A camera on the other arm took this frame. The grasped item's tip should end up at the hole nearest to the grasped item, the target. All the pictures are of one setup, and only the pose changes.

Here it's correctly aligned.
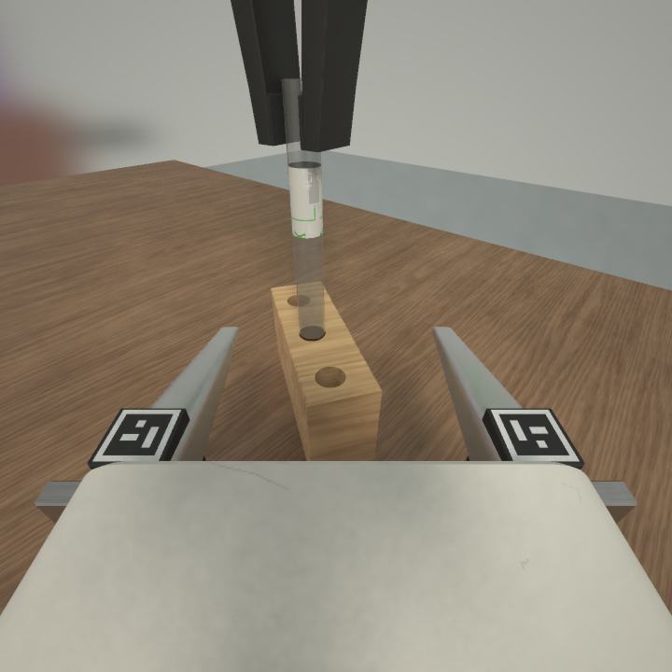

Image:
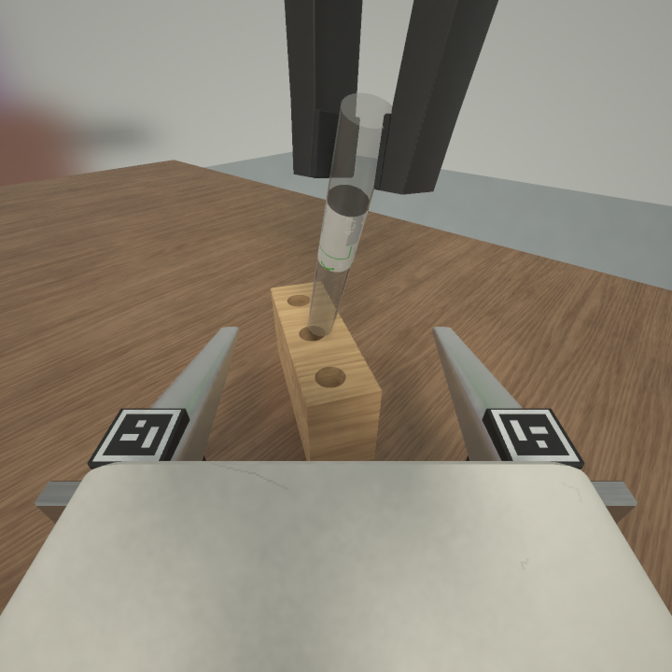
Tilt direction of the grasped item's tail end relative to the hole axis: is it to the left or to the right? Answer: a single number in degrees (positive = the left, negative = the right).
-6

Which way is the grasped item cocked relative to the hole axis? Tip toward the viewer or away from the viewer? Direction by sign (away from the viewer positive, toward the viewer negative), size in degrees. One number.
28

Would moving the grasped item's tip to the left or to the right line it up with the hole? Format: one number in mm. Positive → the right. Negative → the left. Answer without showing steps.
-4.1

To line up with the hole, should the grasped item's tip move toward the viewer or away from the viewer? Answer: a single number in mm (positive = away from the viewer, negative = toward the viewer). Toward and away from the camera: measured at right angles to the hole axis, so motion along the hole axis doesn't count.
4.2

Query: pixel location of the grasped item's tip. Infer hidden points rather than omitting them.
(320, 325)

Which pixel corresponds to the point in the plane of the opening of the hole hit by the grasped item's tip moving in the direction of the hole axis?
(320, 337)

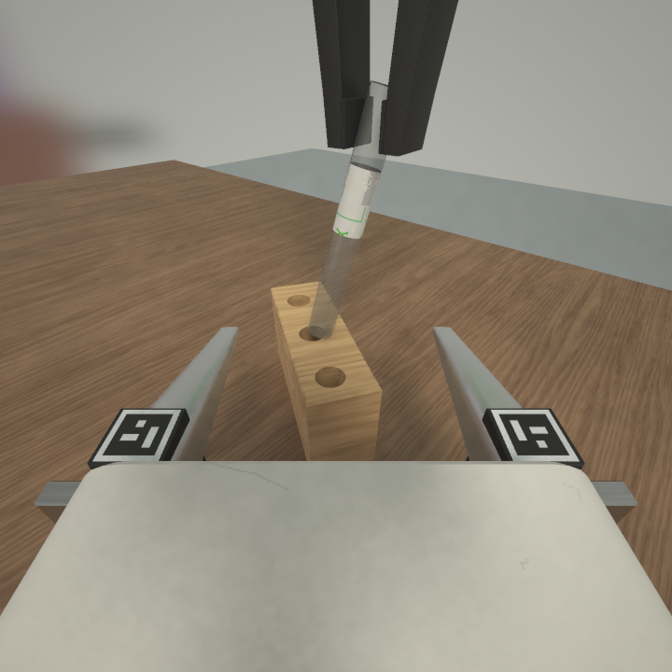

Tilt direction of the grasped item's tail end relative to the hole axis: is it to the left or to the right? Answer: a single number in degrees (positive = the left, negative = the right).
-14

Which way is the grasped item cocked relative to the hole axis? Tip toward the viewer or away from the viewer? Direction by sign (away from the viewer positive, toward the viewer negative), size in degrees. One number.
-1

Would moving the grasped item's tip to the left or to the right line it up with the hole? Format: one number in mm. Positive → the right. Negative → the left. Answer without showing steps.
-3.8

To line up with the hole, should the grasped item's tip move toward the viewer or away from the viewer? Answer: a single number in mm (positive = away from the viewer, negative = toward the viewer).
1.3

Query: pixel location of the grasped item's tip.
(319, 331)

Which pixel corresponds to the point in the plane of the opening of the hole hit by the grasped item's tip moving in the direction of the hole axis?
(319, 334)
